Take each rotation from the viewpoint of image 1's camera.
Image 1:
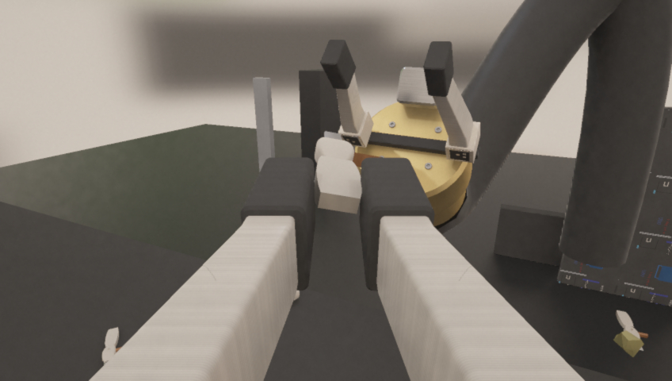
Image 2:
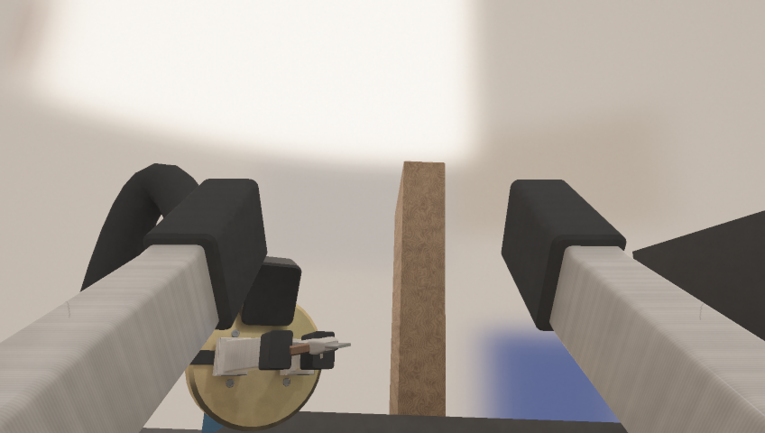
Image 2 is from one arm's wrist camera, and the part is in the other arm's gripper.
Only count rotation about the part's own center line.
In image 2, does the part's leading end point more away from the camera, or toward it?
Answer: toward
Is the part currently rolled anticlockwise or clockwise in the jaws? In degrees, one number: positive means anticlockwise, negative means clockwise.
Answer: -11
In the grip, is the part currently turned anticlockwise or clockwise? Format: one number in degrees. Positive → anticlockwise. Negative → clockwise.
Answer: -11
